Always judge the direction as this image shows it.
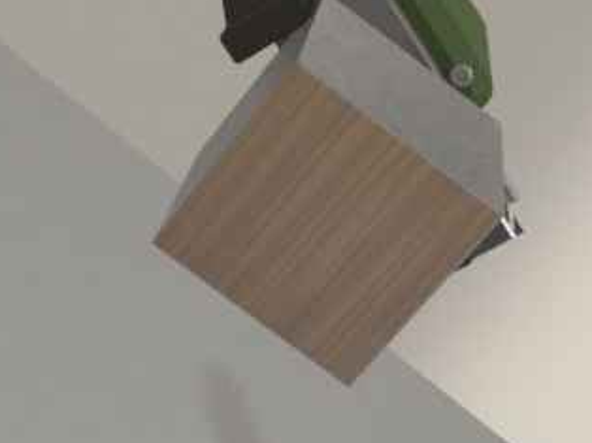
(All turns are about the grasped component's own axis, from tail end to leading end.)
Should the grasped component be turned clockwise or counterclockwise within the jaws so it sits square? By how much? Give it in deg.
20.4 degrees clockwise
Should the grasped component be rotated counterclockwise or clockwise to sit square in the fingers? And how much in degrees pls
20.4 degrees clockwise
